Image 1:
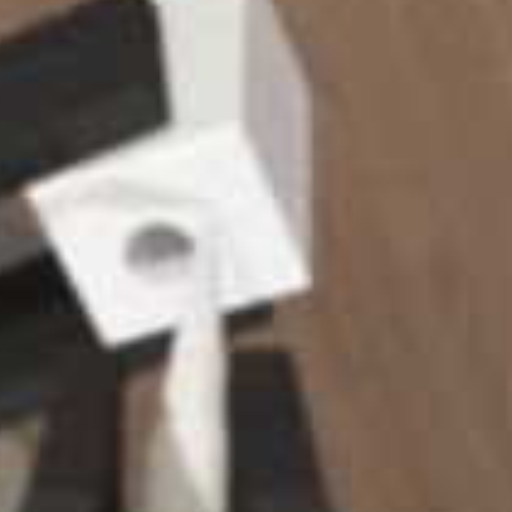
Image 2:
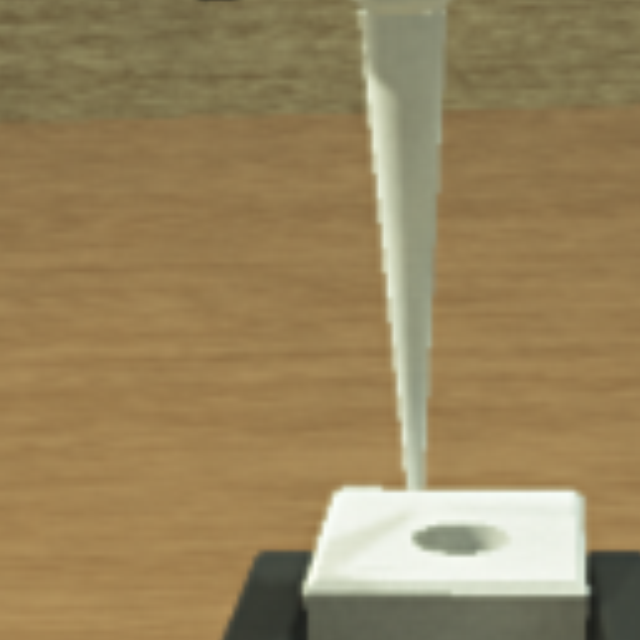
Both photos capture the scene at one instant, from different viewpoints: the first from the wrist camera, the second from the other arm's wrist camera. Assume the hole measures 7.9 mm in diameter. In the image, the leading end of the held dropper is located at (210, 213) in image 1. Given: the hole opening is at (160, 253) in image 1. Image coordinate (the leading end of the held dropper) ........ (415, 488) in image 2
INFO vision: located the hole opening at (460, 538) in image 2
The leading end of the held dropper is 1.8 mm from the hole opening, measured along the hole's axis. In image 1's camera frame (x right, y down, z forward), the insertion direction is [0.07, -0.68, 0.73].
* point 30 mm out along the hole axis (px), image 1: (143, 438)
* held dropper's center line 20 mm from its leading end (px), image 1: (199, 331)
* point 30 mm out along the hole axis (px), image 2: (459, 142)
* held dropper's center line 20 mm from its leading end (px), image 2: (409, 239)
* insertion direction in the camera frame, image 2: [0.00, 0.91, 0.41]
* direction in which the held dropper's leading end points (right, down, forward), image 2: [0.02, 0.91, 0.42]
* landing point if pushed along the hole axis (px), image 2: (415, 509)
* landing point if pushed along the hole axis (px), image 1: (210, 203)

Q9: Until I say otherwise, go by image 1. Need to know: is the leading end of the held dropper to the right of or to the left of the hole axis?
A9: right

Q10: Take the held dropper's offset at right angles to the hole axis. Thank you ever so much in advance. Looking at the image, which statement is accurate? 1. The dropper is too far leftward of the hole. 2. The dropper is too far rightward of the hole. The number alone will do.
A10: 2

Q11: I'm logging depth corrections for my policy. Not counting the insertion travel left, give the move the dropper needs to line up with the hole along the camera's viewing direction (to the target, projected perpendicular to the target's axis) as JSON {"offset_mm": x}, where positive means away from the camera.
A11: {"offset_mm": 6.6}

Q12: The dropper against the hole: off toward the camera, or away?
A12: toward the camera

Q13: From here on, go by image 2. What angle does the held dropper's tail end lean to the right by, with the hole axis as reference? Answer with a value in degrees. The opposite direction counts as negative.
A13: -1

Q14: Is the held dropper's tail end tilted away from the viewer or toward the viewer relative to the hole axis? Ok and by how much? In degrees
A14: 1° toward
